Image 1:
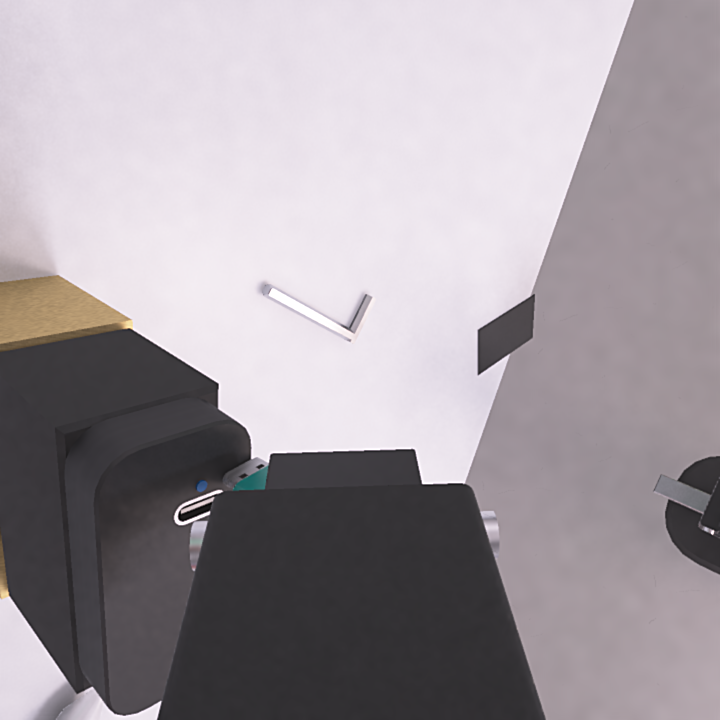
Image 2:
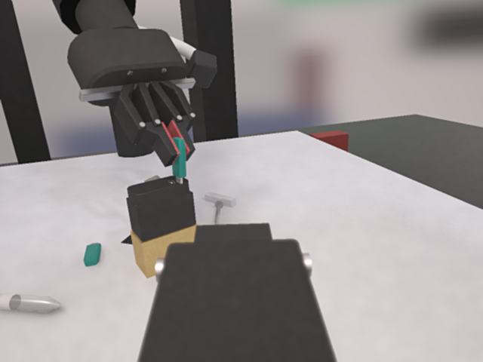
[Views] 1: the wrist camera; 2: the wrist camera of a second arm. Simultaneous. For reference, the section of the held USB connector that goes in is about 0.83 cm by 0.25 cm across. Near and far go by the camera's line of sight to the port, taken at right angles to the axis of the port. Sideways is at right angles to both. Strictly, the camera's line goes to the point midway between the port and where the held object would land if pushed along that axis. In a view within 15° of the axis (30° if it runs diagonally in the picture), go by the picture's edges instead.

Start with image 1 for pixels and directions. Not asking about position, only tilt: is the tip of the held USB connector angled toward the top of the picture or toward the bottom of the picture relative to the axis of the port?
down
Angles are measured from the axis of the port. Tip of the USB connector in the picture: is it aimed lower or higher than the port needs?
lower
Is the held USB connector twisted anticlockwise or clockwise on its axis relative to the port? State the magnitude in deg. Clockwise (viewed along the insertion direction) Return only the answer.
8° anticlockwise
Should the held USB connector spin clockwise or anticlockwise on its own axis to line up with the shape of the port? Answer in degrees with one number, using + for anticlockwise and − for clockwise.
-8
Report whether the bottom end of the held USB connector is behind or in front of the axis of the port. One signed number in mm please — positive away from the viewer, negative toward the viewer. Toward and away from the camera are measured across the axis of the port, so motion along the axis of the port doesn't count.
1.8
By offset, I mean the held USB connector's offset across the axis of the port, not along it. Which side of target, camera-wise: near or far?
Far.
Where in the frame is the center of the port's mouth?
(200, 507)
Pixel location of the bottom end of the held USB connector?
(241, 470)
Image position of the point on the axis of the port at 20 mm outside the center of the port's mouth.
(272, 568)
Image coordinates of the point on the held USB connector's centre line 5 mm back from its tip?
(258, 480)
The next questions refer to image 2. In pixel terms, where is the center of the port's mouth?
(171, 181)
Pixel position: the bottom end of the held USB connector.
(179, 182)
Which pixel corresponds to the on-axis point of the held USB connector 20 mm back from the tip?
(178, 162)
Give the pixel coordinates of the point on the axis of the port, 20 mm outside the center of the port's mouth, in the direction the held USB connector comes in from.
(169, 161)
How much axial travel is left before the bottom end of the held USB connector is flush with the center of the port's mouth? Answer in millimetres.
0.3 mm
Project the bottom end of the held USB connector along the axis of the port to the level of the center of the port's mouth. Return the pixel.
(179, 182)
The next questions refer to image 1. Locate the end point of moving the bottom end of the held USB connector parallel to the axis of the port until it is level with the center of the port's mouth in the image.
(240, 469)
